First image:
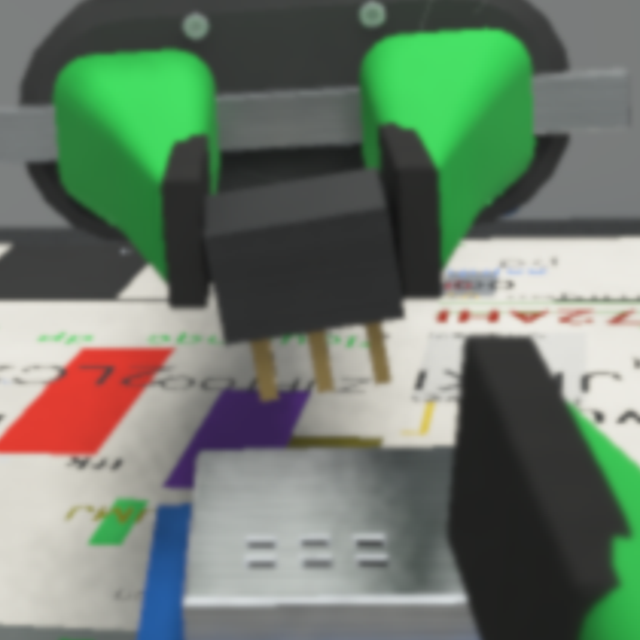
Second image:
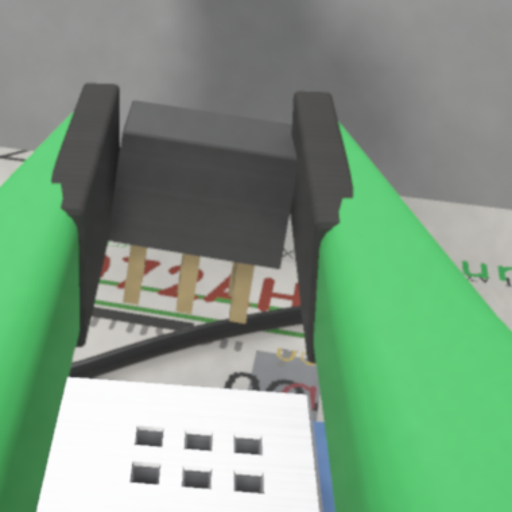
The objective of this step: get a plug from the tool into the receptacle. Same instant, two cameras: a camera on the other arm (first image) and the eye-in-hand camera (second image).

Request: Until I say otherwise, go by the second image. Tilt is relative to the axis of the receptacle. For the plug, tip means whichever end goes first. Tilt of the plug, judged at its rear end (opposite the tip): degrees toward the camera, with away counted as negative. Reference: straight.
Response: -8°
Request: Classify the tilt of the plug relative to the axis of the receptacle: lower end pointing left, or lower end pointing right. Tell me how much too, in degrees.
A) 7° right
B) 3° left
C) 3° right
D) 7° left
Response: D
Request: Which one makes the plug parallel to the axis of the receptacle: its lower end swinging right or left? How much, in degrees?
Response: 7° right
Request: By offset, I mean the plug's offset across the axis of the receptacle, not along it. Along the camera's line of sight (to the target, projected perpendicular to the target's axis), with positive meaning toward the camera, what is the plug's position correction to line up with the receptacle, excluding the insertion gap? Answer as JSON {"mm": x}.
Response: {"mm": 2.8}
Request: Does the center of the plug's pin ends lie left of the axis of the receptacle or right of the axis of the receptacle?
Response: Left
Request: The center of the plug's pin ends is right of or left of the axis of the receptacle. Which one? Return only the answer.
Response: Left
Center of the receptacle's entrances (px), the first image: (315, 551)
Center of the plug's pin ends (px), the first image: (324, 376)
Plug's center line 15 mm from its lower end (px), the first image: (306, 281)
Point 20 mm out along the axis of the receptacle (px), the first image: (308, 421)
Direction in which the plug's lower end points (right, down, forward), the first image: [0.22, 0.94, 0.26]
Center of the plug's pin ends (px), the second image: (184, 296)
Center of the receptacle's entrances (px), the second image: (197, 458)
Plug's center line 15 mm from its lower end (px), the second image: (198, 205)
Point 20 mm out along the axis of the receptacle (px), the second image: (200, 351)
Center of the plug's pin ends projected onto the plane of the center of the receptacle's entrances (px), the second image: (181, 444)
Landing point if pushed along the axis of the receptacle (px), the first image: (334, 558)
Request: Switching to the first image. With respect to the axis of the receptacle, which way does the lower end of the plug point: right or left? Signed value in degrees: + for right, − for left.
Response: 7
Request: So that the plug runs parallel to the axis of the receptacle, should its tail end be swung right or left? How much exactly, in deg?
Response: 7° right
